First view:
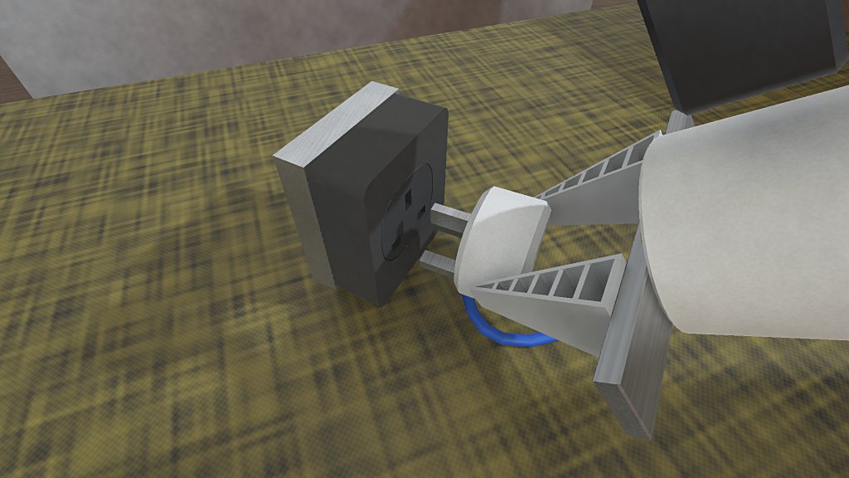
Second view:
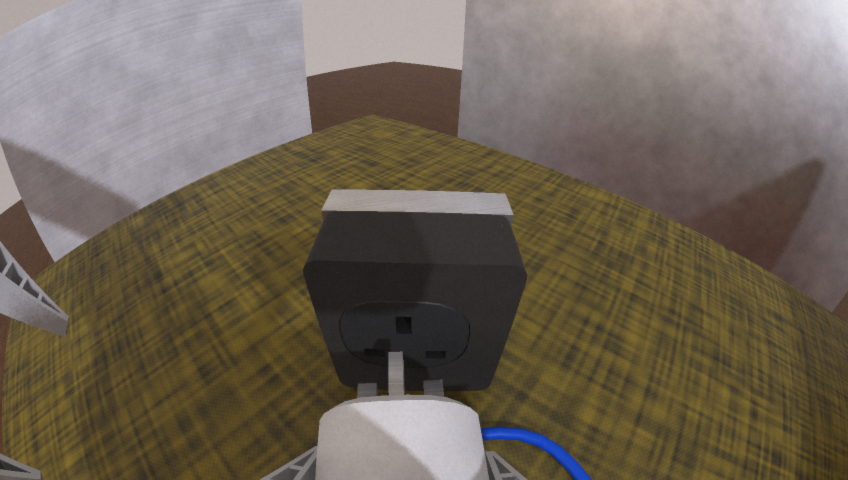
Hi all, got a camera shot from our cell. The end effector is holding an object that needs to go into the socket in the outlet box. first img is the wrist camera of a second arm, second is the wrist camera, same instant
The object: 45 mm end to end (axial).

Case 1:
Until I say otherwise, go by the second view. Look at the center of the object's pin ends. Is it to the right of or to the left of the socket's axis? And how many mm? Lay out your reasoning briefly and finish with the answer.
Tip at (398, 370), socket at (404, 339)
Gap along the axis ≈ 12.1 mm
Pushed straight in, it lands at (400, 339)
Its miss has a component of 4.0 px left
Scale that way ≈ 2.96 px/mm
Offset = 4.0 / 2.96 = 1.4 mm
Answer: 1.4 mm left
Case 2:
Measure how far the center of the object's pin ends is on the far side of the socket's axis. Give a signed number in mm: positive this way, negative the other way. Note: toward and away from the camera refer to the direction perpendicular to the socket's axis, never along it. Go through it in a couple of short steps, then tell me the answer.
The second view: tip at (398, 370), socket at (404, 339)
The first view: tip at (431, 225), socket at (408, 212)
Let g be the gap along the axis, d the offset away from the second view's camera, and s the offset to the right in the second view
s ≈ -1.4 mm
In the second view it looks 10.1 mm out along the axis: 0.82 g + 0.58 d = 10.1
In the first view it looks 1.3 mm across the axis (down is positive): 0.71 d - 0.7 s = 1.3
Solving: g = 12.0 mm, d = 0.5 mm
Answer: 0.5
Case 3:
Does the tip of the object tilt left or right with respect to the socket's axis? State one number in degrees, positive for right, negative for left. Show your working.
Tip at (398, 370)
30 mm back along its center line: (401, 460)
If it were straight, that would be at (392, 460)
The difference has a component of 8.9 px right
At about 3.72 px/mm, that's 8.9 / 3.72 = 2.4 mm
Its tail end leans asin(2.4 / 30) = 5° that way, so its tip points left
Answer: -5
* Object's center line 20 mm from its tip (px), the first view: (476, 239)
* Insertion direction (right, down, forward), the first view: [-0.87, -0.36, 0.33]
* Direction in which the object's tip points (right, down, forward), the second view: [-0.08, -0.61, 0.79]
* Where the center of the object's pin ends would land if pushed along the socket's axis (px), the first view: (407, 215)
